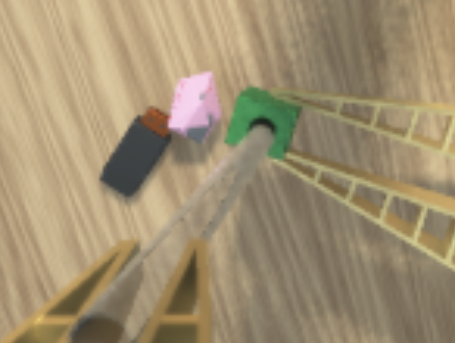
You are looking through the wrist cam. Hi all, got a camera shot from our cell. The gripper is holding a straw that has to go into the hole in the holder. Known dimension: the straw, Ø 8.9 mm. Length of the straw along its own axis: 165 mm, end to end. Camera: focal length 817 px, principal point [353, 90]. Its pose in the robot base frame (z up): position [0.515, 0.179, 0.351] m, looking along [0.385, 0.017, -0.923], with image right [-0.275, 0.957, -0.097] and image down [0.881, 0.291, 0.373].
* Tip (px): [260, 138]
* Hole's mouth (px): [262, 130]
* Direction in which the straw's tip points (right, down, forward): [0.01, -0.11, 0.99]
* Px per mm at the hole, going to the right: 2.8

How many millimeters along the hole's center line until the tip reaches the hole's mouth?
Can't tell exactly from nearly end-on: about 10 to 41 mm. A side view would settle it.
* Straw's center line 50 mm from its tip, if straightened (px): [237, 169]
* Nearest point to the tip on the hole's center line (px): [253, 141]
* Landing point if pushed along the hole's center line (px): [268, 128]

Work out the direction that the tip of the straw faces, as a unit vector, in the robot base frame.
[0.29, 0.00, -0.96]

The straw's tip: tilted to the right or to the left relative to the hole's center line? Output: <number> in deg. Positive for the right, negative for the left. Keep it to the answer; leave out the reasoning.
0.0

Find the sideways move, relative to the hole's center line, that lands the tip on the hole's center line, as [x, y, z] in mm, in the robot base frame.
[1.3, -1.9, 0.4]

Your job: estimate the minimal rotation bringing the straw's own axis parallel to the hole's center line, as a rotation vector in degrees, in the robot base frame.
[0, 0, 0]

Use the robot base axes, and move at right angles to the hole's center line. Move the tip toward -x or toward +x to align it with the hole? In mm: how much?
+x, 1.3 mm
